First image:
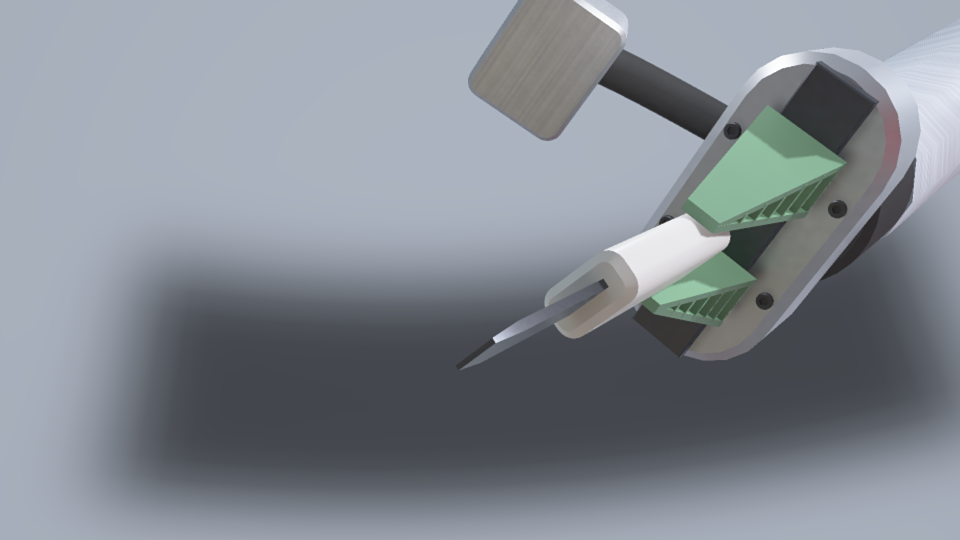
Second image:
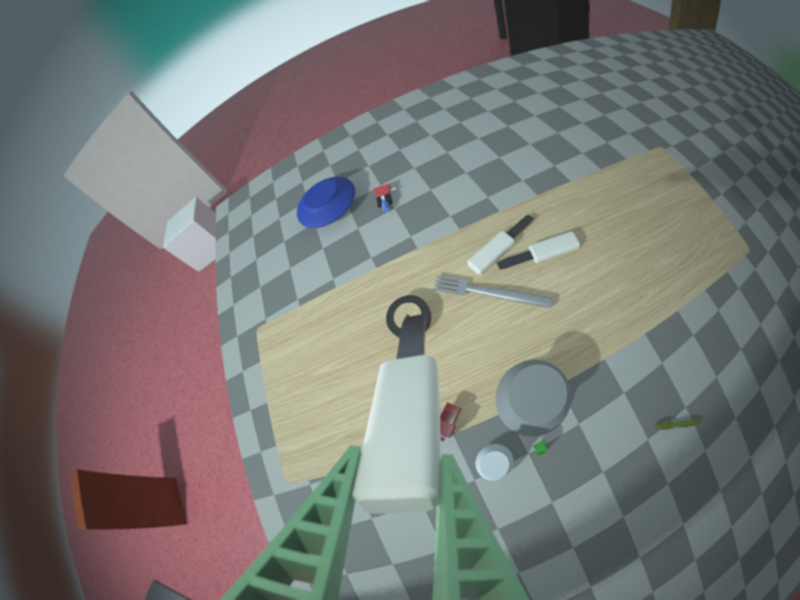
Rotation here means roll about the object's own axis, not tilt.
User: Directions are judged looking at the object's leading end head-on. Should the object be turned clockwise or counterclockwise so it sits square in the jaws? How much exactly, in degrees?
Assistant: counterclockwise, 18°
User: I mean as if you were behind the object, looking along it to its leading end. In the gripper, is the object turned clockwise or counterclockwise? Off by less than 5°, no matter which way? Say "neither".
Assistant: counterclockwise
